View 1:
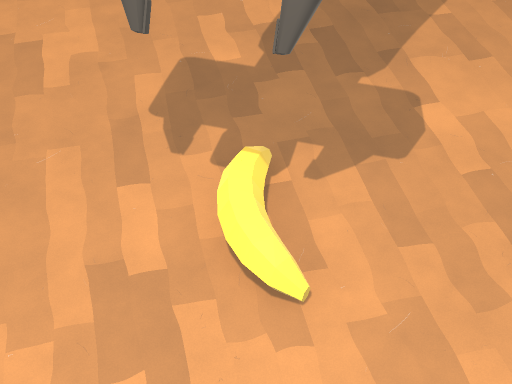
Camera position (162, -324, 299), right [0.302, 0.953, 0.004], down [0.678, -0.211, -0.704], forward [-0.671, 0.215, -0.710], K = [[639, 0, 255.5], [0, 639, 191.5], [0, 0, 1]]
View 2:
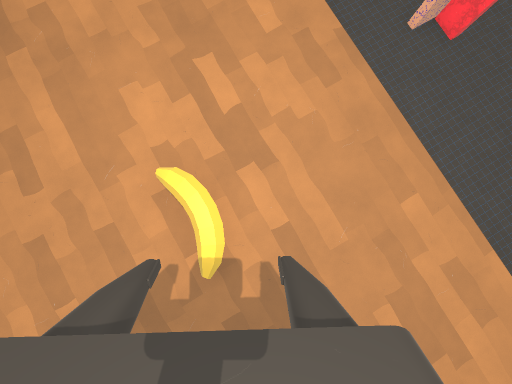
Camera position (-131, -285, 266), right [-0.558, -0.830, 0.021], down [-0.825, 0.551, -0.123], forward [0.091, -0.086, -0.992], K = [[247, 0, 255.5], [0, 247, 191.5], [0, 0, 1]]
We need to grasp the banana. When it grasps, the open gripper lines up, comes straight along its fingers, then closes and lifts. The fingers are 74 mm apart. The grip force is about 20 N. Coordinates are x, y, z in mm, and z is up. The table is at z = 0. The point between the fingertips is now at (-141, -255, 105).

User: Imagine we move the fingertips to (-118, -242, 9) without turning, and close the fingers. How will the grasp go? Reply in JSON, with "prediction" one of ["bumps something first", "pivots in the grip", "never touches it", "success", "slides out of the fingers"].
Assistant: {"prediction": "success"}

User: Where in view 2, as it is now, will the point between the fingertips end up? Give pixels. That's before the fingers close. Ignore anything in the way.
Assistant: (208, 235)

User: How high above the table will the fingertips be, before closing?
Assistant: 9 mm

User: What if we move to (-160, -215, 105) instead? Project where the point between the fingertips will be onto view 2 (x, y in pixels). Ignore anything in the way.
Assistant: (182, 326)

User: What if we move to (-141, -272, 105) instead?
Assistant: (241, 246)

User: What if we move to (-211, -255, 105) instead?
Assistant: (282, 359)

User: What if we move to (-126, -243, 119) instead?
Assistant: (185, 256)
